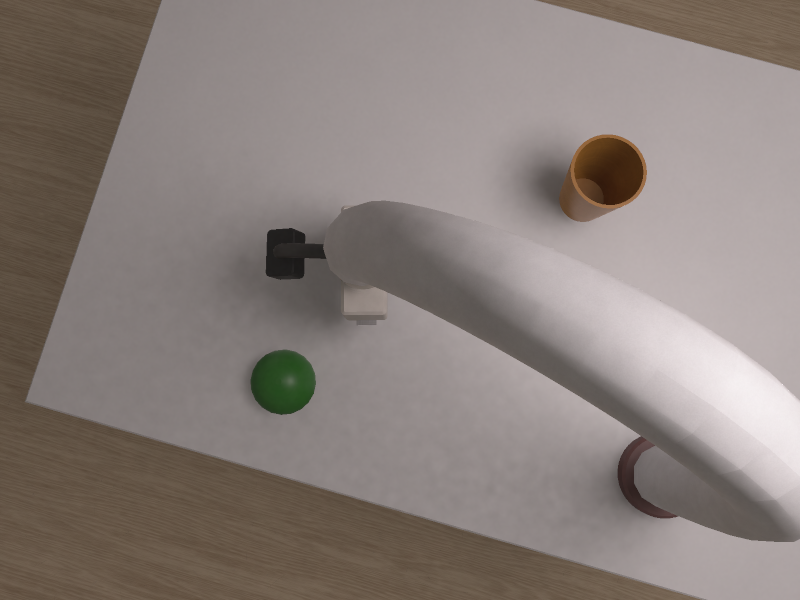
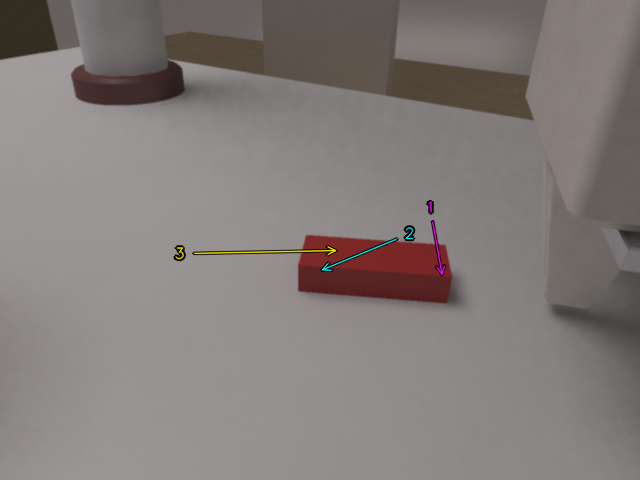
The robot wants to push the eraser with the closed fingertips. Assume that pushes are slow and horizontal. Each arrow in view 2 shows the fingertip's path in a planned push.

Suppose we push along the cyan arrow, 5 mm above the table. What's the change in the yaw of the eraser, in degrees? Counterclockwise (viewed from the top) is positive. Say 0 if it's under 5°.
19
